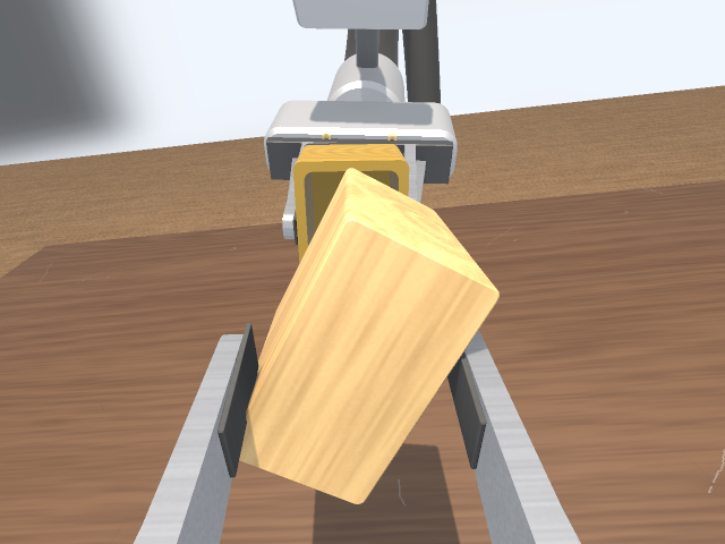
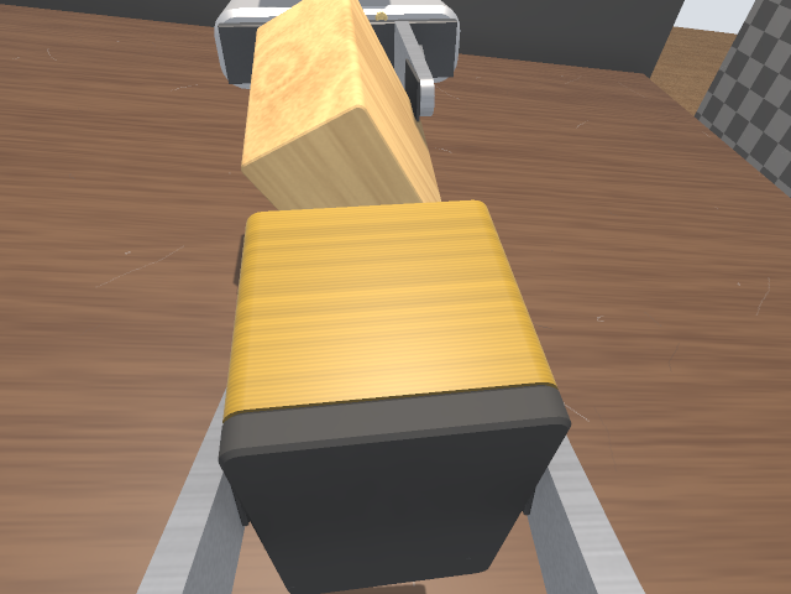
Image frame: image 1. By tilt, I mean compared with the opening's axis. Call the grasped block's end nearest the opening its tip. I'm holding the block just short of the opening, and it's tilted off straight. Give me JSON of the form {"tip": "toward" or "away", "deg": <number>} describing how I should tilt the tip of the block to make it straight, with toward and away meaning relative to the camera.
{"tip": "toward", "deg": 4}
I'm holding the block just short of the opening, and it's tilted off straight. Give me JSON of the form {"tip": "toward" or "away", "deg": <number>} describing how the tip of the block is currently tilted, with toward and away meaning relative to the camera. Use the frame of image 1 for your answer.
{"tip": "away", "deg": 4}
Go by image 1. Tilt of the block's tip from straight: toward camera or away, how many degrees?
Away, 4°
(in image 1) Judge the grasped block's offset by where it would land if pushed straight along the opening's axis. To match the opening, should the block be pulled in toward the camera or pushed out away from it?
Pushed out
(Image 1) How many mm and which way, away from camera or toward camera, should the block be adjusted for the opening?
5 mm away from the camera.
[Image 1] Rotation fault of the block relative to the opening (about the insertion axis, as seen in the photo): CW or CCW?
CW
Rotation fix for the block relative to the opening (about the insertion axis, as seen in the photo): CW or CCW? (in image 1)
CCW
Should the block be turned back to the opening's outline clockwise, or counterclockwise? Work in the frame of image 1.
counterclockwise
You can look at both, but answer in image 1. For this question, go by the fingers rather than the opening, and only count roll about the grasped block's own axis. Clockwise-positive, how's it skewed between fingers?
+28°
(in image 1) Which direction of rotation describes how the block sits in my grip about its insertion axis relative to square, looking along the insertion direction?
Clockwise
